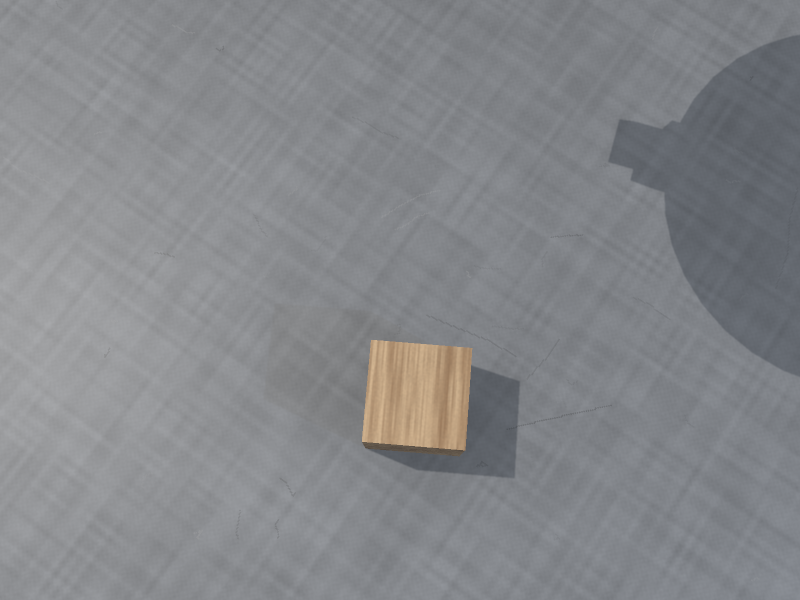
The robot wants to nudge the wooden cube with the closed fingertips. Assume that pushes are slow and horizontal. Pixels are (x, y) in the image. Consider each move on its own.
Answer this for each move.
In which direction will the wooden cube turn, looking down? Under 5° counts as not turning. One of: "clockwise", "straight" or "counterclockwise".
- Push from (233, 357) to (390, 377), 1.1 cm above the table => clockwise
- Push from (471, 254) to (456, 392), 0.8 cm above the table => clockwise
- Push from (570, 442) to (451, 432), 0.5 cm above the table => clockwise
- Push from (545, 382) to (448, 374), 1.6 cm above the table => counterclockwise
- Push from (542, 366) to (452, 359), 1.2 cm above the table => counterclockwise
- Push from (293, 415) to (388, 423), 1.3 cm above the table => counterclockwise
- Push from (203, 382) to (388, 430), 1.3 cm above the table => counterclockwise
